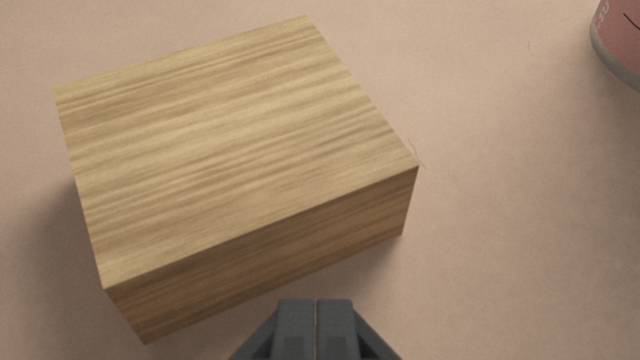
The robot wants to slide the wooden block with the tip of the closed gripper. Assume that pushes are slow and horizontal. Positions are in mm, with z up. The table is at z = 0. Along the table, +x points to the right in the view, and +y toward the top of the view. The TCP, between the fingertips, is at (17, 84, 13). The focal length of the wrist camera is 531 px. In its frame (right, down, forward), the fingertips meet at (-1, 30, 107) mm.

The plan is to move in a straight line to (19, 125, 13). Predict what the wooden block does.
It slides, and turns counterclockwise by about 25° (seen from above).
